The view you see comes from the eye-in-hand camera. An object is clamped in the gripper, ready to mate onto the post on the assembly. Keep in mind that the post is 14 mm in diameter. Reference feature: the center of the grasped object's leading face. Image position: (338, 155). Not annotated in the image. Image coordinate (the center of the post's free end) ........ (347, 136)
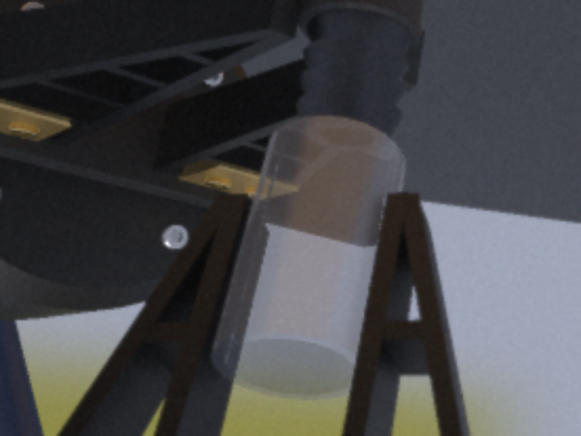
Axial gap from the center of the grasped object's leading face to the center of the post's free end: 4 mm

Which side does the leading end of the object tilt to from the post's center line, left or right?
Right
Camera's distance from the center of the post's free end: 14.7 cm
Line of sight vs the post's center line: 69.5°
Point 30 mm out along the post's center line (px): (321, 362)

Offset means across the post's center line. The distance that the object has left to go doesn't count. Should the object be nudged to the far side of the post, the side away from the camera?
Yes

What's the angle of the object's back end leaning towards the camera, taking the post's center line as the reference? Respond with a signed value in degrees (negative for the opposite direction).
16.0
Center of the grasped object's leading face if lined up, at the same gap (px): (344, 162)
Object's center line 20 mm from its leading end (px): (309, 290)
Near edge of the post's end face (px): (349, 122)
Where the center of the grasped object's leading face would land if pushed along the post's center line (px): (341, 130)
